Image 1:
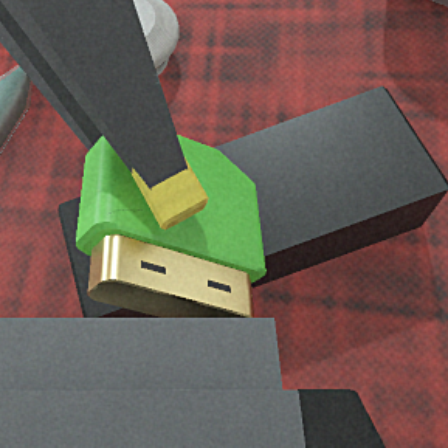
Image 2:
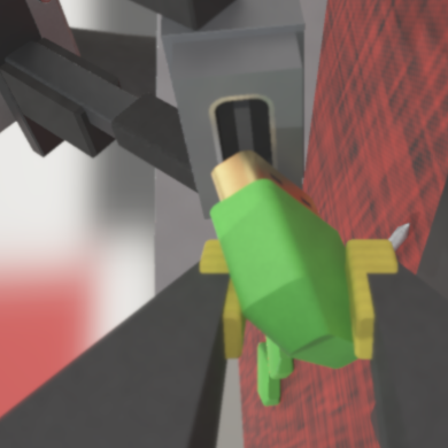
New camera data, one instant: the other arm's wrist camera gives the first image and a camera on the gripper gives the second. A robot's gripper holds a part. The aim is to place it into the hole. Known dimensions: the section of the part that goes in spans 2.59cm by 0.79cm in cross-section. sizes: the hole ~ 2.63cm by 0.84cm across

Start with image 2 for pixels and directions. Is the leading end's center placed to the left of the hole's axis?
no
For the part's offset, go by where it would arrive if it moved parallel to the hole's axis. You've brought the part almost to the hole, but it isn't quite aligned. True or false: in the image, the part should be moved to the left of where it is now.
True
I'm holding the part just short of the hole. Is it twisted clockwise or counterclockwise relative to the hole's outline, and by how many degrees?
Counterclockwise, 27.8 degrees.
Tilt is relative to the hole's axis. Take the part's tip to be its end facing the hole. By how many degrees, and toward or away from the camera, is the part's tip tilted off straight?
2.6 degrees, toward the camera.
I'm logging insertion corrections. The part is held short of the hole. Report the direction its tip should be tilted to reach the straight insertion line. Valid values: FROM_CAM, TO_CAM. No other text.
FROM_CAM
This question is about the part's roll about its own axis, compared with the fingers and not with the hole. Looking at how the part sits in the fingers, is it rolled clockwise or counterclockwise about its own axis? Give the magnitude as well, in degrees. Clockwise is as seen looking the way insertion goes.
27.5 degrees counterclockwise
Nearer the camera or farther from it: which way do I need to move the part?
Nearer the camera.
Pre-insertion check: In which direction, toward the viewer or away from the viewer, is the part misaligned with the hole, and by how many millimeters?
Away from the viewer, 6.4 mm
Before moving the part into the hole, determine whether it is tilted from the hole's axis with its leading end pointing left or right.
left
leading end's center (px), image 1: (173, 309)
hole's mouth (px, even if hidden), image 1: (130, 327)
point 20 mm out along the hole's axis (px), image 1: (130, 191)
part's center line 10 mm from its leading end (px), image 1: (172, 246)
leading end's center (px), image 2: (266, 187)
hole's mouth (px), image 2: (246, 153)
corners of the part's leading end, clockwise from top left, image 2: (205, 172), (247, 145), (315, 200), (281, 221)
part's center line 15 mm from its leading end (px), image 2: (296, 262)
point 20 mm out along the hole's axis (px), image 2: (257, 260)
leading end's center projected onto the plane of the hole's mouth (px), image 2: (264, 174)
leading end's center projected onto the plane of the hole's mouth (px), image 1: (173, 330)
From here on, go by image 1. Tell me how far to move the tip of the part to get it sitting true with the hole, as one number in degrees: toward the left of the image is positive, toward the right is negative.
-2.0°
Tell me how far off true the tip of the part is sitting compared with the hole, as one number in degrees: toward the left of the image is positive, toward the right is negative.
2.0°
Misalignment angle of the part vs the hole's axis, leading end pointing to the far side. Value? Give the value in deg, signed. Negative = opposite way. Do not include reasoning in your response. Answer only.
-13.1
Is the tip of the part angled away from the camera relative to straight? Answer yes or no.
no
